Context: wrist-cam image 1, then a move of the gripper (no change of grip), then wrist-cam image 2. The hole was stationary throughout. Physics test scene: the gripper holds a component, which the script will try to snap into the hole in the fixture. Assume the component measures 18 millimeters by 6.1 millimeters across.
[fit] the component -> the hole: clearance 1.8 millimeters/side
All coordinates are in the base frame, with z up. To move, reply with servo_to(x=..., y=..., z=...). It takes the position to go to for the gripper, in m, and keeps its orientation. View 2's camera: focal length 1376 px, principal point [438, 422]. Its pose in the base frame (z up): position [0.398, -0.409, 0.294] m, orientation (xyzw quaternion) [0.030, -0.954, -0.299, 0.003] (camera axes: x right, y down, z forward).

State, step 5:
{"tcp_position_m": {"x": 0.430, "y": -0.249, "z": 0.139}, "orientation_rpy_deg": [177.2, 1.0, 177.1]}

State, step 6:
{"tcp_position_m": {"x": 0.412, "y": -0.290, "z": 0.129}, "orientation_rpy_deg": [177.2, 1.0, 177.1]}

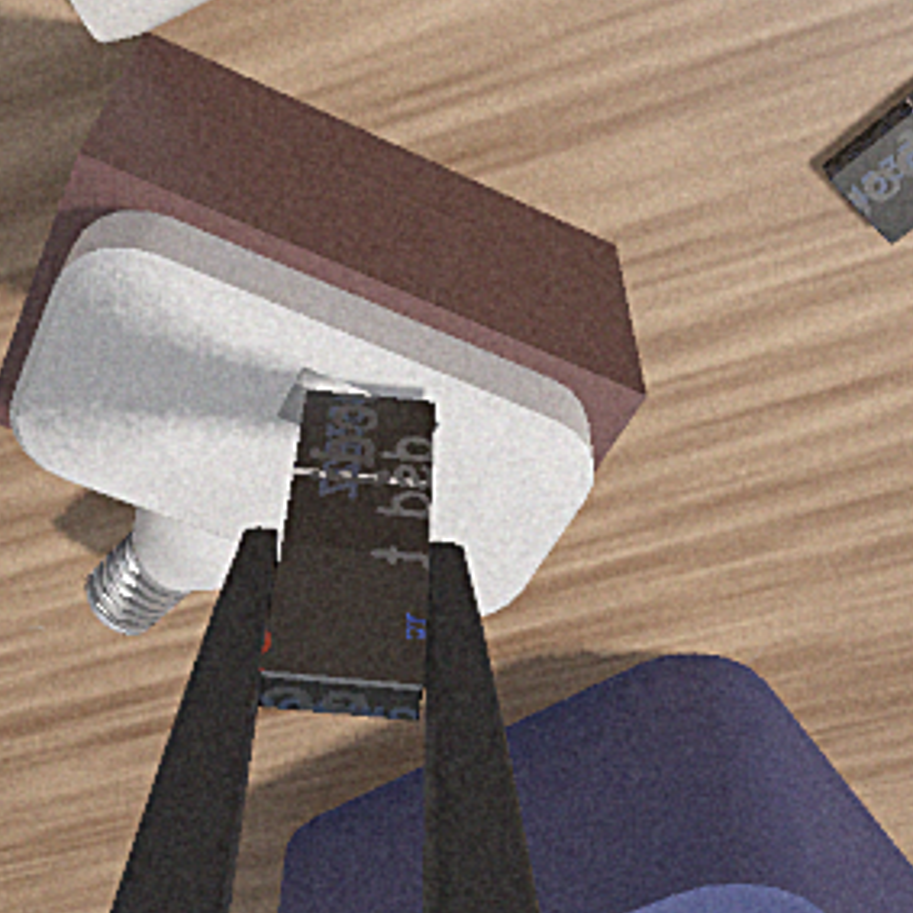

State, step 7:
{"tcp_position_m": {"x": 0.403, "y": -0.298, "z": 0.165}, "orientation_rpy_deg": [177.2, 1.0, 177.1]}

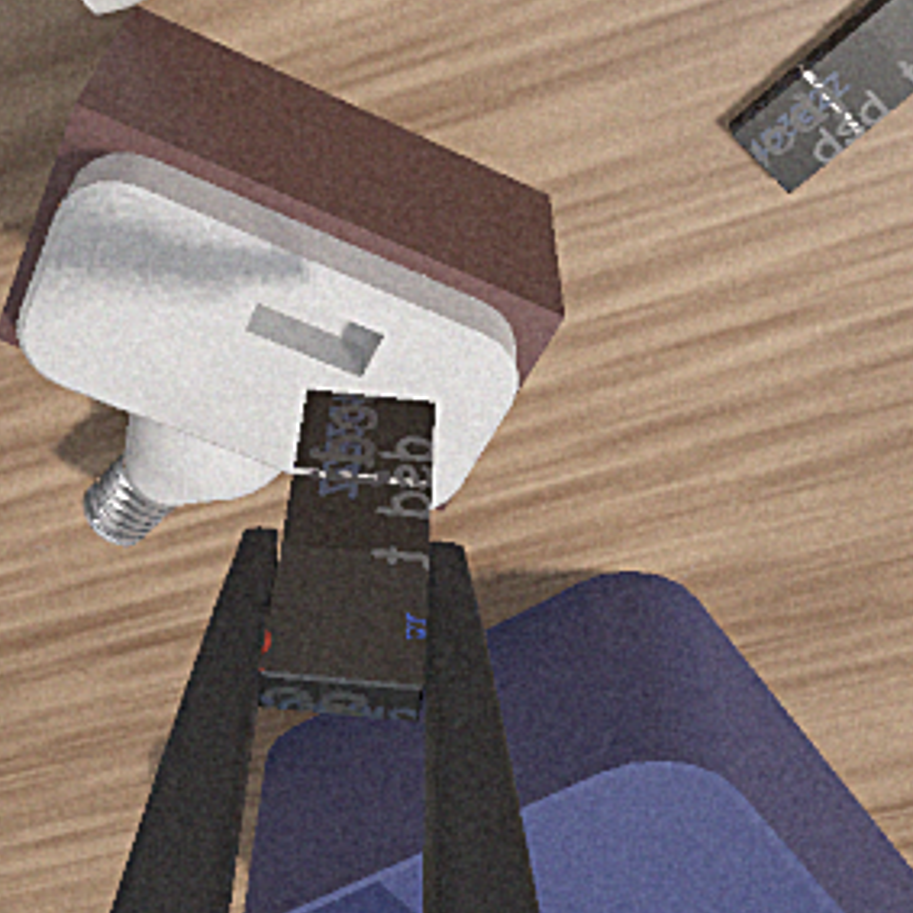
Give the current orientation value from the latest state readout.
[177.2, 1.0, 177.1]
